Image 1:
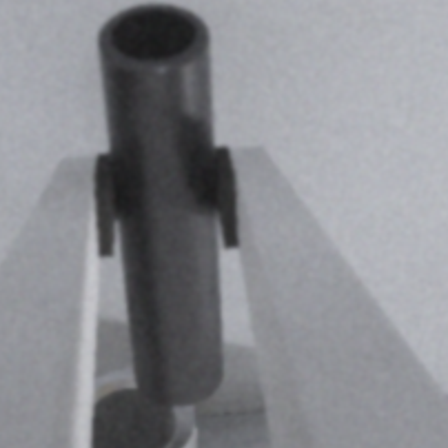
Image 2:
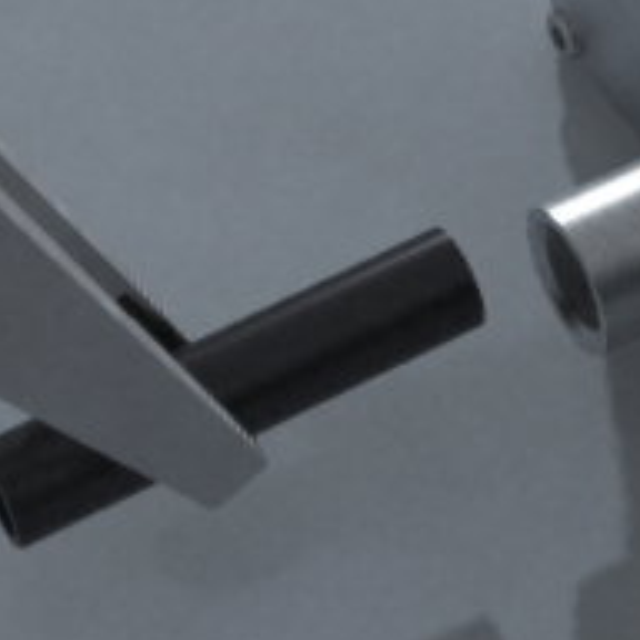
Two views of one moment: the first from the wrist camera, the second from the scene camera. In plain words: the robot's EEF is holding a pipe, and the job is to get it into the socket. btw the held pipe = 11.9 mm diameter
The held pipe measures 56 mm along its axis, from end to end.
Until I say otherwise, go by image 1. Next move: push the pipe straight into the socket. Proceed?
Not yet. Shift the pipe 7.0 mm to the left. Then slide it straight in.

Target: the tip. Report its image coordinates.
(179, 371)

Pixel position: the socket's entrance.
(129, 420)

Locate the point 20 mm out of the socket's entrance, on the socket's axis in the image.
(120, 325)

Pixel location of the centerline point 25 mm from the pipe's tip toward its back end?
(169, 238)

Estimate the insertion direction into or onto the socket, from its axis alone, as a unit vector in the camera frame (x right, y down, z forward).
[-0.05, 0.72, 0.69]

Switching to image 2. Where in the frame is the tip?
(458, 276)

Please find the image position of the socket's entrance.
(566, 281)

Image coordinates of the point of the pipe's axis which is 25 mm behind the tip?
(255, 373)

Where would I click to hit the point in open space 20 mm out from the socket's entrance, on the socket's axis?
(403, 355)

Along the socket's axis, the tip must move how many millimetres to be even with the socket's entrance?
9.6 mm

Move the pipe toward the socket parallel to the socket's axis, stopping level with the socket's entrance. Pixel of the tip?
(534, 242)

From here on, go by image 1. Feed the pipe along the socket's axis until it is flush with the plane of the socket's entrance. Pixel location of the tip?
(181, 414)

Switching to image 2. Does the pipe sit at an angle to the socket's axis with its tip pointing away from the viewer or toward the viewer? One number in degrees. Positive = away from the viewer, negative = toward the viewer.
-1

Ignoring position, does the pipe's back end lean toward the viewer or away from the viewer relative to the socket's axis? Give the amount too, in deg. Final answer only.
1° away
